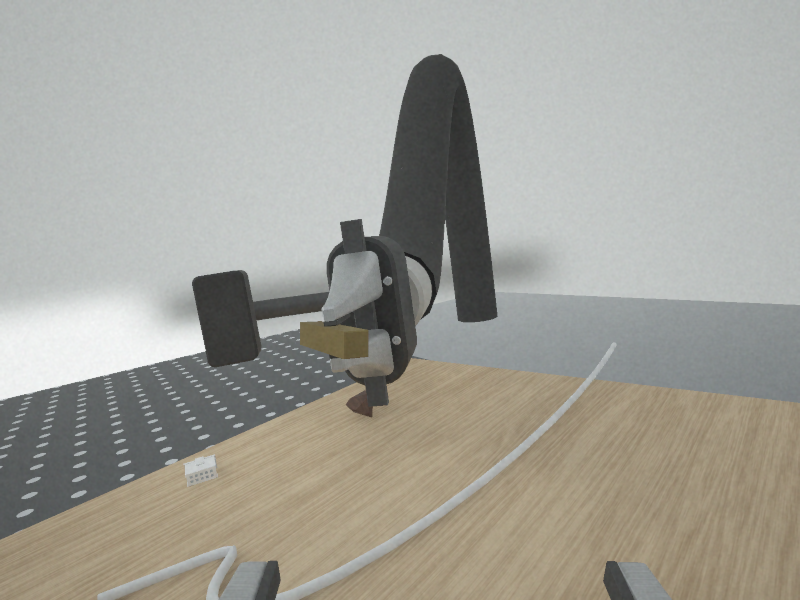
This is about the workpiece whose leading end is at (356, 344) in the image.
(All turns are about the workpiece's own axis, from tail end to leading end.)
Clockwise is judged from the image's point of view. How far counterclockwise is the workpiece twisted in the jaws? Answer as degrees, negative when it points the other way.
-10
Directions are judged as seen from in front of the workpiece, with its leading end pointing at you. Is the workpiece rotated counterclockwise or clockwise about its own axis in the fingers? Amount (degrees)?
clockwise, 10°
